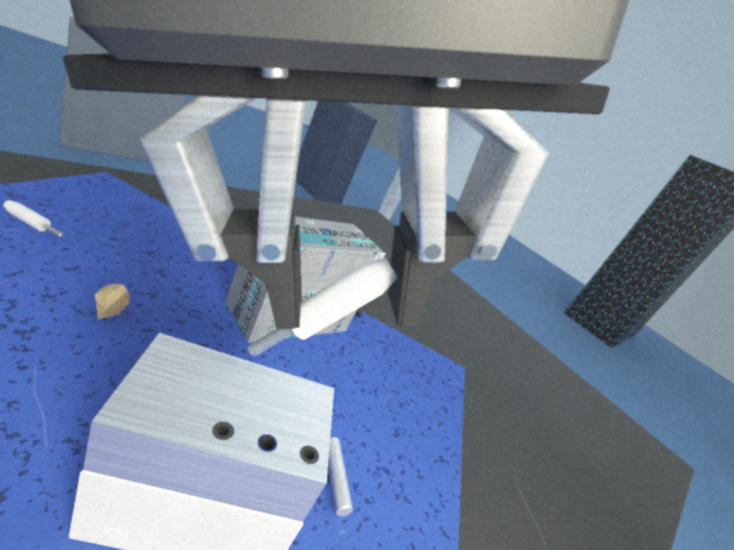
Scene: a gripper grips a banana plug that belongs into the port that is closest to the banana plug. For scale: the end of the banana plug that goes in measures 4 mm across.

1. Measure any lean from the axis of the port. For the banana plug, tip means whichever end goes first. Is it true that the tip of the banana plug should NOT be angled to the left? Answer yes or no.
yes

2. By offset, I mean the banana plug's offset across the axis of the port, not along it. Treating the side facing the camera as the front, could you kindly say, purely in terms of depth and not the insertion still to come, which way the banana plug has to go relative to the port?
Toward the back

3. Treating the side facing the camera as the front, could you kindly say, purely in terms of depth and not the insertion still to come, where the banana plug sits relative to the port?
In front of it

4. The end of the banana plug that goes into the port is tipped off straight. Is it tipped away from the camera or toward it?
toward

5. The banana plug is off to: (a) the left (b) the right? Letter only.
a
